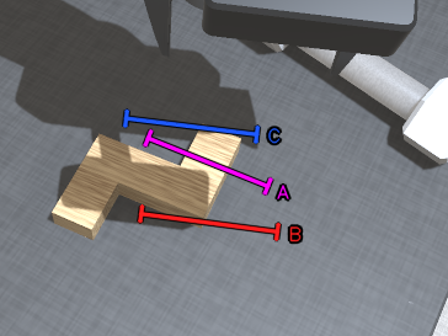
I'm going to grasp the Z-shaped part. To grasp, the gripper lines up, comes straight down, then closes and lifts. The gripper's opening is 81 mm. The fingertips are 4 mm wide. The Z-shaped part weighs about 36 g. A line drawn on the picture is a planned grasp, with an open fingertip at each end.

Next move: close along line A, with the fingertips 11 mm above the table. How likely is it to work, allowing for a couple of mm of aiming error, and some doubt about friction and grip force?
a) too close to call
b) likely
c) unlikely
b
